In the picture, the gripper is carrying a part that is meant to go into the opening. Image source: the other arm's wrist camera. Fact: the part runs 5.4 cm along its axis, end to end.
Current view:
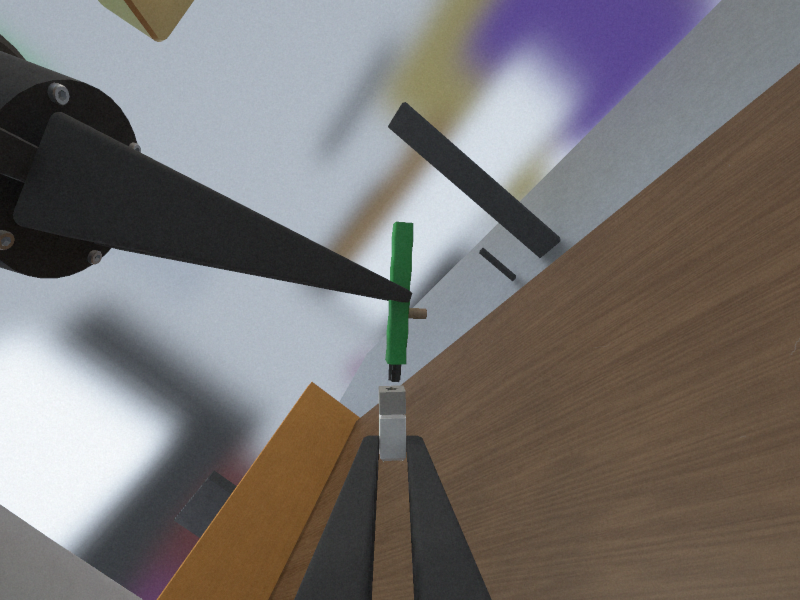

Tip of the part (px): (394, 380)
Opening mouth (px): (391, 388)
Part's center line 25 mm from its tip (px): (398, 309)
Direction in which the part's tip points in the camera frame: [-0.05, 1.00, 0.06]
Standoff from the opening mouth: 3.4 mm
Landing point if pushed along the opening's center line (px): (394, 390)

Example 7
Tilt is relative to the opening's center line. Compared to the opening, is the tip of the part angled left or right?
Left.

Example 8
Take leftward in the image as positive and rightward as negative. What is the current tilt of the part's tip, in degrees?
4°

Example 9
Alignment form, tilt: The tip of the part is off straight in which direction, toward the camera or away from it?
The tip is off straight by 4° away from the camera.

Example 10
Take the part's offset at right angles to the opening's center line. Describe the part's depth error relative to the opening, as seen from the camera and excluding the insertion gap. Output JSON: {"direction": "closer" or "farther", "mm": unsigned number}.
{"direction": "closer", "mm": 2.8}

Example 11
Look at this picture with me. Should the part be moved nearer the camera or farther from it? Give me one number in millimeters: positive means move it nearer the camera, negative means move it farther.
-2.8 mm

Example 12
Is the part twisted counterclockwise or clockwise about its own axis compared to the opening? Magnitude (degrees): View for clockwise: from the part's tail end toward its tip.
Unclear from this view: probably between 7° clockwise and 30° counterclockwise. A closer look or another angle would help.
